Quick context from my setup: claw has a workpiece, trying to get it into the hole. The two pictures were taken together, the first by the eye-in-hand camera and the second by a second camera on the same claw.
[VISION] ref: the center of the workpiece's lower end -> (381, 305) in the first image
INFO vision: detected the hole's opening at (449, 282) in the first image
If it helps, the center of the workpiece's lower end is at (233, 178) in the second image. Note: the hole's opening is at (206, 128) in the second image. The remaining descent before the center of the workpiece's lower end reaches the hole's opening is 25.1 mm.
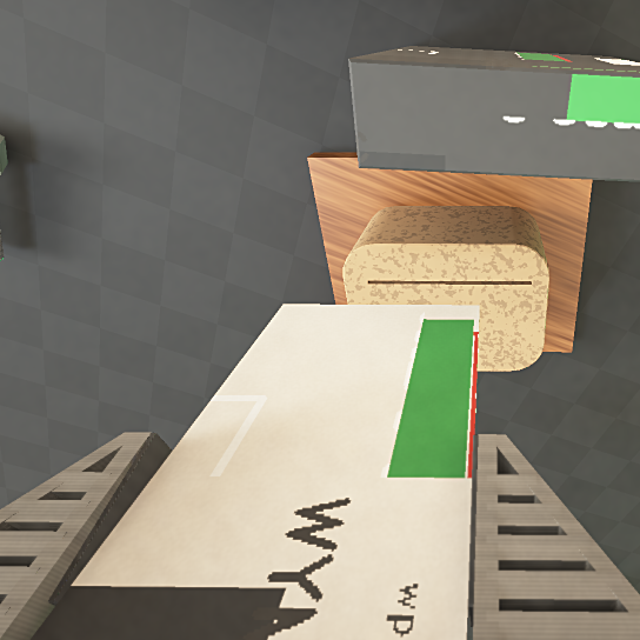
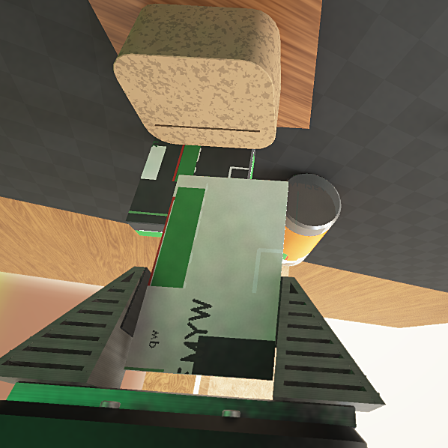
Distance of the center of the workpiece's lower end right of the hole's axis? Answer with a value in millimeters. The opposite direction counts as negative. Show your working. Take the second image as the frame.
Leading end at (233, 178), hole at (206, 128)
Gap along the axis ≈ 25.1 mm
Pushed straight in, it lands at (240, 139)
Its miss has a component of 35.7 px right
Scale that way ≈ 2.01 px/mm
Offset = 35.7 / 2.01 = 17.8 mm
Answer: 17.8

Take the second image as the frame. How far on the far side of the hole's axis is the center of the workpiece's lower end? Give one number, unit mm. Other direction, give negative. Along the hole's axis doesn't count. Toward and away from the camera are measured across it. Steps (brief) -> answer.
The second image: leading end at (233, 178), hole at (206, 128)
The first image: leading end at (381, 305), hole at (449, 282)
Let g be the gap along the axis, d the offset away from the second image's camera, and s the offset to the right in the second image
s ≈ 17.8 mm
In the second image it looks 18.6 mm out along the axis: 0.75 g + 0.66 d - 0.05 s = 18.6
In the first image it looks 9.2 mm out along the axis: 0.49 g - 0.86 d - 0.13 s = 9.2
Solving: g = 25.2 mm, d = 0.9 mm
Answer: 0.9
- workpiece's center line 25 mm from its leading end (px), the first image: (358, 363)
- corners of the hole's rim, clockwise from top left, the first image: (370, 280), (528, 281), (528, 284), (371, 284)
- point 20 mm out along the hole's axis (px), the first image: (444, 316)
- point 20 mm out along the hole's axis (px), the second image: (198, 159)
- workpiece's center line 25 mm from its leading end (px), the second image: (225, 223)
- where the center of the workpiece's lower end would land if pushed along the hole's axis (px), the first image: (397, 264)
